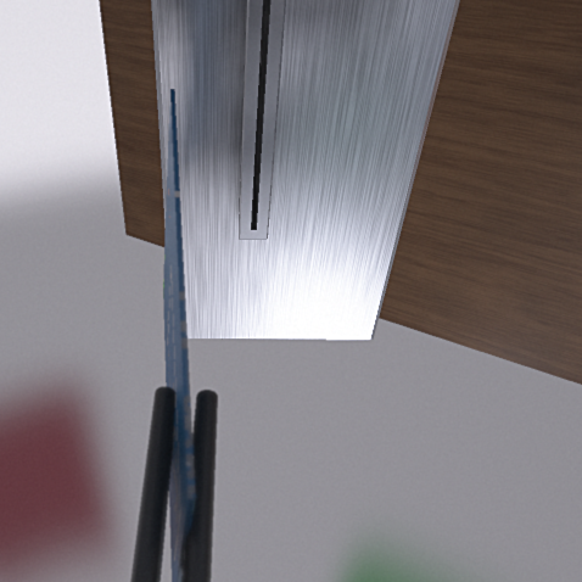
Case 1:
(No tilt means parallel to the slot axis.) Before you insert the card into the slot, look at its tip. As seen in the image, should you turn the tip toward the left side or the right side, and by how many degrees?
The right side, 6 degrees
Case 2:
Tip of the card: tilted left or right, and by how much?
Left by 6°
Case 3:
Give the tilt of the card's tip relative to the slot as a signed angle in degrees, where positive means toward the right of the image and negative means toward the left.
-6°
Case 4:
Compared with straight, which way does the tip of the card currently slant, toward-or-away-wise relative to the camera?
Toward the camera
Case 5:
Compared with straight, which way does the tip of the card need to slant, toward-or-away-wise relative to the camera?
Away from the camera
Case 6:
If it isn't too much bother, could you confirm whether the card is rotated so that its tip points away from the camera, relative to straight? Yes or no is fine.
No
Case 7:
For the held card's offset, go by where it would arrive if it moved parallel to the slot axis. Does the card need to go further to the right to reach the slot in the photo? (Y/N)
Y
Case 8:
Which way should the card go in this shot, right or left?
It should go right.
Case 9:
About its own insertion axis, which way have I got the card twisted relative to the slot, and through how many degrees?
Clockwise, through 5 degrees.
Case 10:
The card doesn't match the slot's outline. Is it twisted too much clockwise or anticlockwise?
clockwise
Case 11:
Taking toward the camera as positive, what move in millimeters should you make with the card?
5.0 mm
